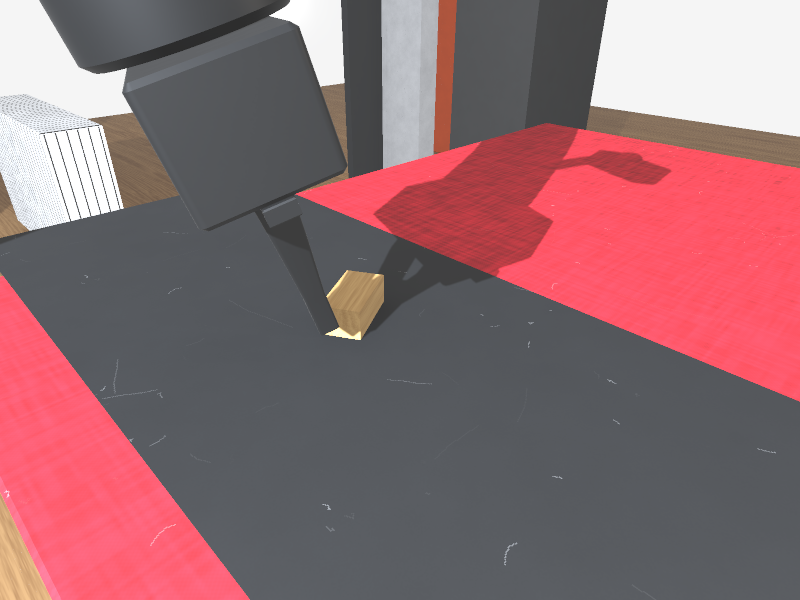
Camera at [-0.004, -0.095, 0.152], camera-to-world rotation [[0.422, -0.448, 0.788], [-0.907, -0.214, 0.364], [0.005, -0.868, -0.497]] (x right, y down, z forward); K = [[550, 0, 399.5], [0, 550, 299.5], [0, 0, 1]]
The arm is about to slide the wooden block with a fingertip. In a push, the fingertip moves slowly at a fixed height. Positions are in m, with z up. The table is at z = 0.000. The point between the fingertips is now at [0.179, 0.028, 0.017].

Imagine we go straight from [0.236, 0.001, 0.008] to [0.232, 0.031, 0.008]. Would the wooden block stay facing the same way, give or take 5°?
No
